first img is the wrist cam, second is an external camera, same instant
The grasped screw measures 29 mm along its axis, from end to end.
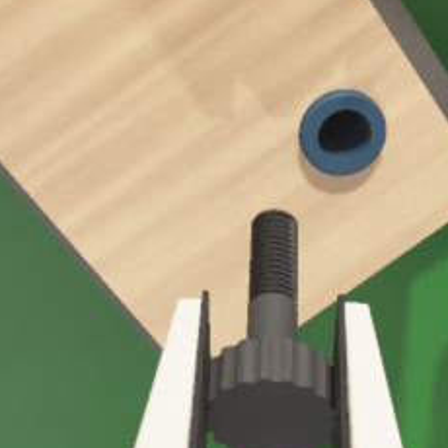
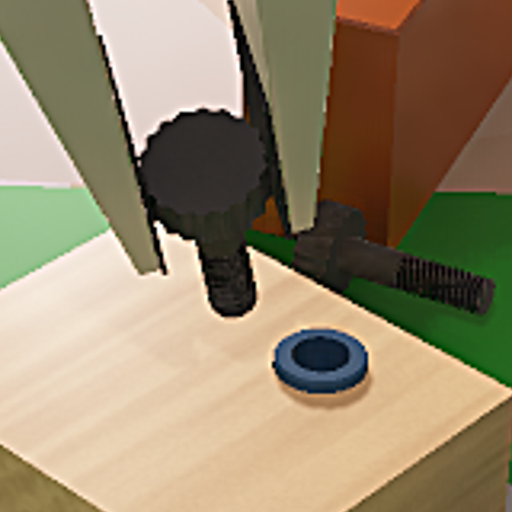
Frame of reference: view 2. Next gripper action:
Tilt the grasped screw's tail end 6° right and 24° farther from the camera, pivoting on its tip. Shift the grasped screw 11 mm right and 9 mm farther from the camera. Then slide it straight in.
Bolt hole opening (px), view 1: [344, 135]
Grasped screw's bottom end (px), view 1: [274, 224]
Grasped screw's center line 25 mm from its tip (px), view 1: [270, 386]
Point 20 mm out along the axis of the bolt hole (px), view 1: [387, 189]
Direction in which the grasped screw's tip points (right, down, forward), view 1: [0.03, -0.69, 0.73]
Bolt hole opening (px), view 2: [320, 354]
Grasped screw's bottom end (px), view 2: [233, 298]
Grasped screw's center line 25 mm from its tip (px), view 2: [207, 183]
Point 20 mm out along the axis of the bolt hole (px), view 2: [325, 222]
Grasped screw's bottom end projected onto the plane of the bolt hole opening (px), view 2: [232, 394]
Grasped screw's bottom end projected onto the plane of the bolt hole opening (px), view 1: [253, 182]
